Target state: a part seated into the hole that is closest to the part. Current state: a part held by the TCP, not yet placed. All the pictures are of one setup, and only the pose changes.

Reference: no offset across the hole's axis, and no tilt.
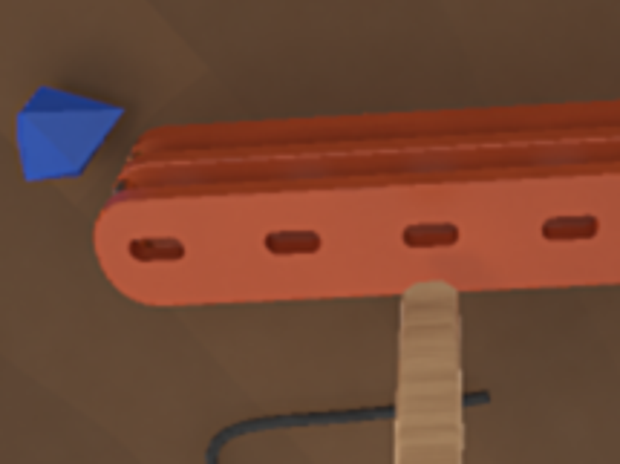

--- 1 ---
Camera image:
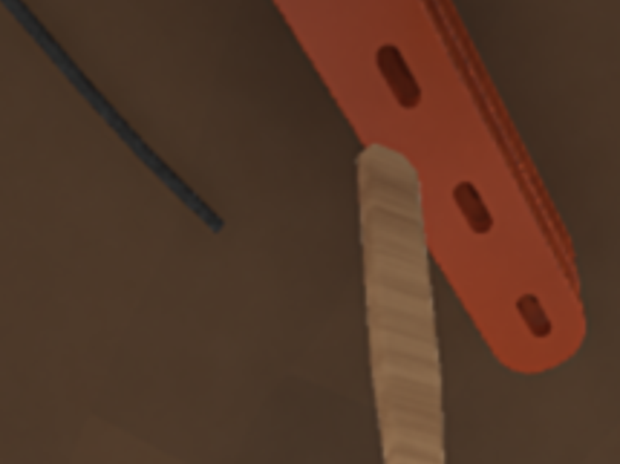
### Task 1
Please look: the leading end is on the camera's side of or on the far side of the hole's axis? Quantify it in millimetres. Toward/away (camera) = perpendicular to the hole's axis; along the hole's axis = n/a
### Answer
2 mm to the far side
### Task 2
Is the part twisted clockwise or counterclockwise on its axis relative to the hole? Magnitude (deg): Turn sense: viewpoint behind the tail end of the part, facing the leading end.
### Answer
31° counterclockwise

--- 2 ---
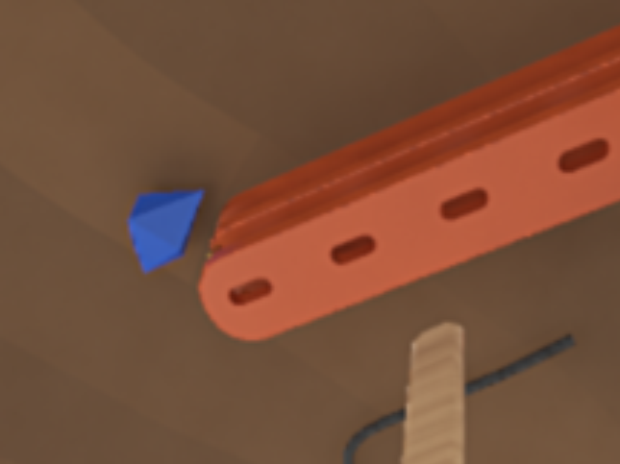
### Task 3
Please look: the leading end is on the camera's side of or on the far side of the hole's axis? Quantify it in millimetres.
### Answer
3 mm to the far side
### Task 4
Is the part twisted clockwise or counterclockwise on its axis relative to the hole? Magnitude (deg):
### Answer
3° counterclockwise

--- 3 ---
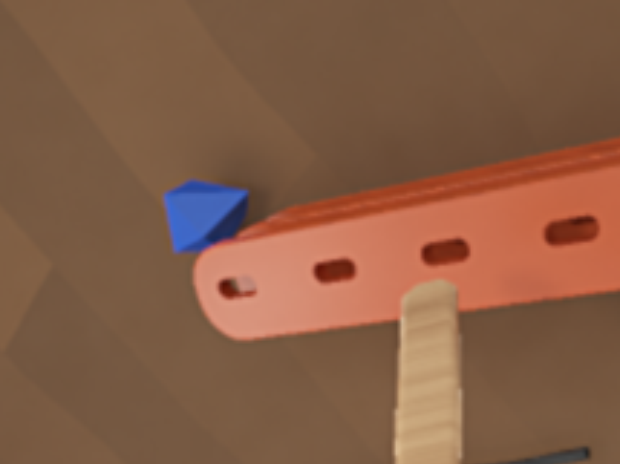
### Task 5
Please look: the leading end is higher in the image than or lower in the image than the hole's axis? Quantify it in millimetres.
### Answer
2 mm higher
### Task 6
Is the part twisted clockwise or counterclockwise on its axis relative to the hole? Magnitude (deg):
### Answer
2° clockwise

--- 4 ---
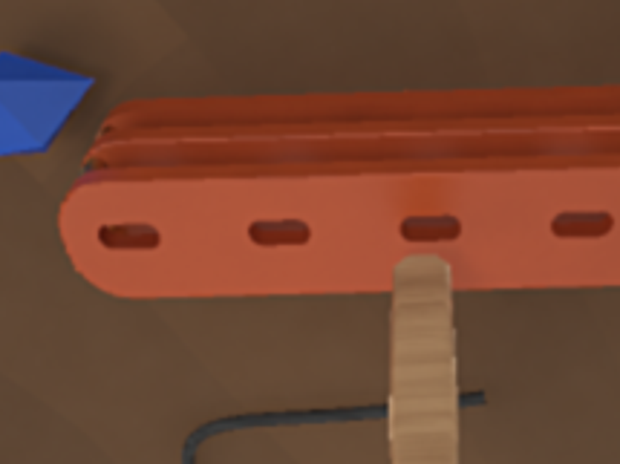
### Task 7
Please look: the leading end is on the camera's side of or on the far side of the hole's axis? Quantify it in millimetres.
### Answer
3 mm to the far side
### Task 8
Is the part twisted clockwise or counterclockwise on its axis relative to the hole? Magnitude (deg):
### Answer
2° counterclockwise

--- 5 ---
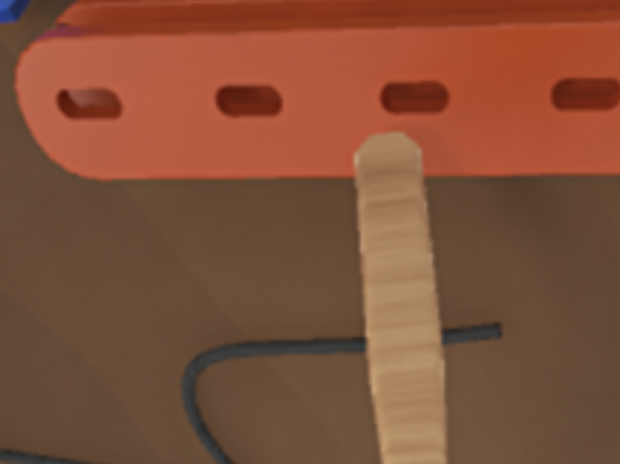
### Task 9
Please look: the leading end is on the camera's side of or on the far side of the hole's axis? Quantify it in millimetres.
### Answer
5 mm to the far side
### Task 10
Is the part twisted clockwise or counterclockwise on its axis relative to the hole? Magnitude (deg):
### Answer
1° counterclockwise

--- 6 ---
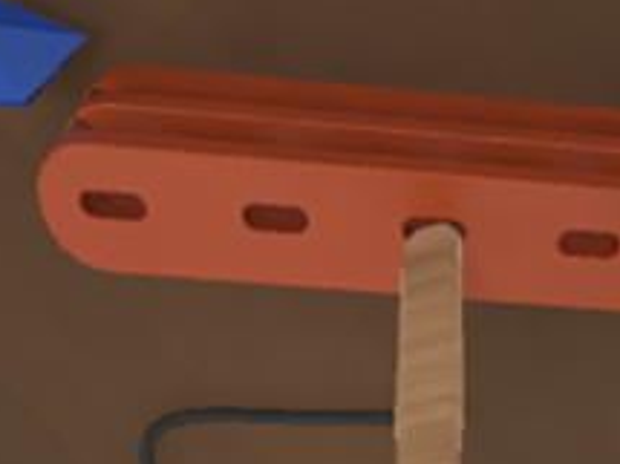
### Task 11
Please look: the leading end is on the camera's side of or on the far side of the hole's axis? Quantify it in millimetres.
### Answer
0 mm
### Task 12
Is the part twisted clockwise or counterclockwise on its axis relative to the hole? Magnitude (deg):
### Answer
22° counterclockwise
